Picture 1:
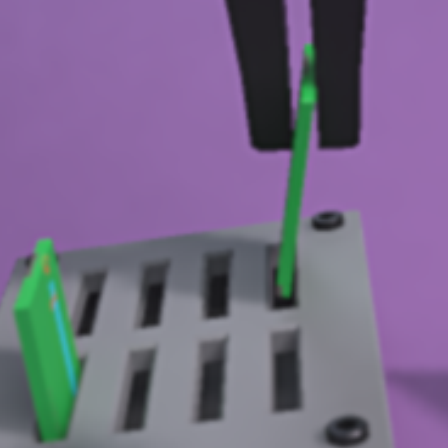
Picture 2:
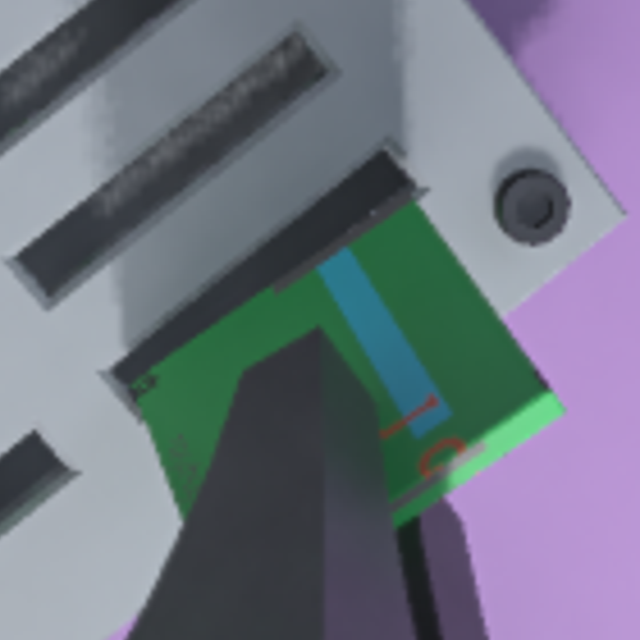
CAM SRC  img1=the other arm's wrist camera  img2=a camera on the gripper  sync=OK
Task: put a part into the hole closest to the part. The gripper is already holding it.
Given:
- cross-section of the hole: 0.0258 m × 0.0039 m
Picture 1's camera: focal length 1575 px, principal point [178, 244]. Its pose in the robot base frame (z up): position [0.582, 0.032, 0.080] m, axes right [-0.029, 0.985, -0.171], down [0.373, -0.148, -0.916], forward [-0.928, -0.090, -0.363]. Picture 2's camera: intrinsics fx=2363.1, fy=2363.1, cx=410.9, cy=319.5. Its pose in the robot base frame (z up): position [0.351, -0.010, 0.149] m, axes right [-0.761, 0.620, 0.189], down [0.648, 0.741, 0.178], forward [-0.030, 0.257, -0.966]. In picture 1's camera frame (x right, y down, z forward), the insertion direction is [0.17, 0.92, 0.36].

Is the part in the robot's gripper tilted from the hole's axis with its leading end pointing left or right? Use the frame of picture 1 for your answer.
Left
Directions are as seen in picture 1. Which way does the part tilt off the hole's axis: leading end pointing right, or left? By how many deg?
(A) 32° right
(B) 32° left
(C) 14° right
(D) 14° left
D
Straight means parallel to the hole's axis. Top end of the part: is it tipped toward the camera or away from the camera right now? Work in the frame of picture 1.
toward
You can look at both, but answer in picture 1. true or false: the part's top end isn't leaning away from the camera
true
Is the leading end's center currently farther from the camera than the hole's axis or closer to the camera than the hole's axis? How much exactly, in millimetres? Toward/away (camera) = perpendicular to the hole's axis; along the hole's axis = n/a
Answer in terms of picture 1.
0 mm
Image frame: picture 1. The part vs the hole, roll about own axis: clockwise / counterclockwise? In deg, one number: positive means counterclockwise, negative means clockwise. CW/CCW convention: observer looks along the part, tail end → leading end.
-3
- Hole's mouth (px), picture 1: [281, 274]
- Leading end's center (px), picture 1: [285, 260]
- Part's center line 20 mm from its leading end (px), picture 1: [300, 144]
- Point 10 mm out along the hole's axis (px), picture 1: [272, 216]
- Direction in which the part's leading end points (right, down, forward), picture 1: [-0.08, 0.89, 0.46]
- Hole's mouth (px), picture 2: [265, 279]
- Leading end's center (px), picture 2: [276, 295]
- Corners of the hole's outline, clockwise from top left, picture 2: [107, 371], [388, 146], [420, 187], [142, 412]
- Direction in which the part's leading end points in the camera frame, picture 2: [-0.27, -0.42, 0.87]
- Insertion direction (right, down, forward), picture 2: [-0.19, -0.18, 0.97]
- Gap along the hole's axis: 2 mm
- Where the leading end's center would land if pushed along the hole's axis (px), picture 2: [272, 290]
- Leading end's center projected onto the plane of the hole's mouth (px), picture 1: [287, 273]
